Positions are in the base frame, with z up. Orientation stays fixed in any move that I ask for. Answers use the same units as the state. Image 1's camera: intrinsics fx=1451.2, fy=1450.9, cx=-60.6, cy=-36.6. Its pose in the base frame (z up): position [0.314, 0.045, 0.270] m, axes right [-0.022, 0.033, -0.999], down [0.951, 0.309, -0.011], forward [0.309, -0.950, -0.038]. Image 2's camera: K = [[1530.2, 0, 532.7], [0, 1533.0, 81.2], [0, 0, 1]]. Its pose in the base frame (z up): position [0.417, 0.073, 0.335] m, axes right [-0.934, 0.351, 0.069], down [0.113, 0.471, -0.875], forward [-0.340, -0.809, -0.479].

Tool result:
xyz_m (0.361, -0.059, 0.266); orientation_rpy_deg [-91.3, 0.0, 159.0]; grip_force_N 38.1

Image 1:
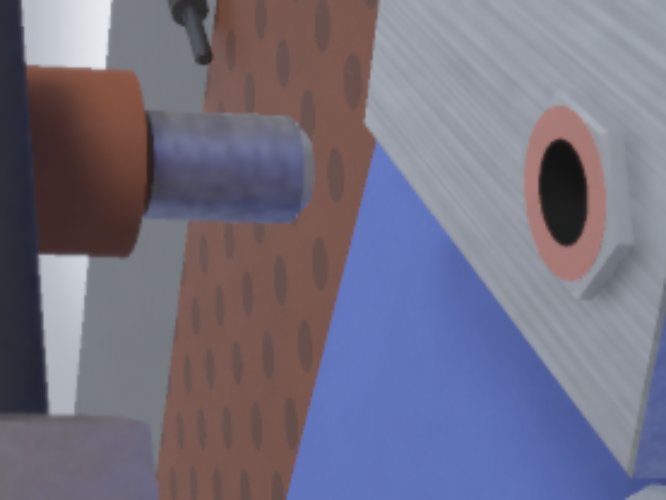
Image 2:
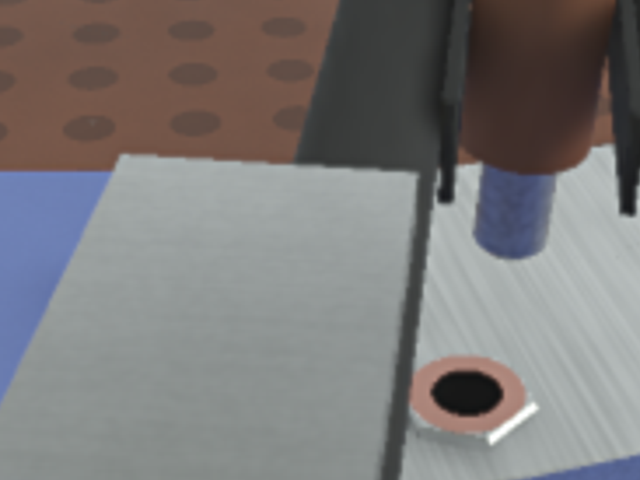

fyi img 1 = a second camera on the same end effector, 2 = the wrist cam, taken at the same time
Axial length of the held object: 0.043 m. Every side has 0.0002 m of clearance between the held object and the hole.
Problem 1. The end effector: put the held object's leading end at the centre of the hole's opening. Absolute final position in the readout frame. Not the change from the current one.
(0.364, -0.061, 0.244)
